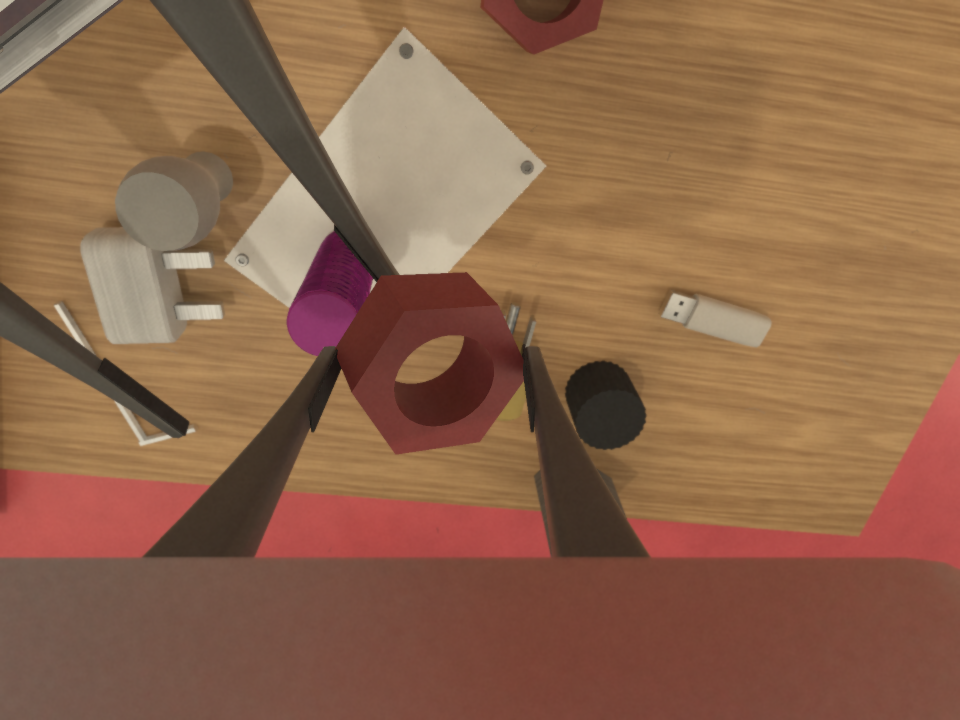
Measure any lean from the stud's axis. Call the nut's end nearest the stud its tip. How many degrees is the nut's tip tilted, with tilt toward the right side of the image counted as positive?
-19°
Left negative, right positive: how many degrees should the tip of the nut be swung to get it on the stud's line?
19°
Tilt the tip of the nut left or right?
Right
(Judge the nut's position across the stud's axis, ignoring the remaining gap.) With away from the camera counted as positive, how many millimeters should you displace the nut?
20 mm
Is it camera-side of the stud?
Yes.
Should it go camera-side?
No.
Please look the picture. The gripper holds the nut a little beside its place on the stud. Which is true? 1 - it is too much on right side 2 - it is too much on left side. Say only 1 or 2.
1
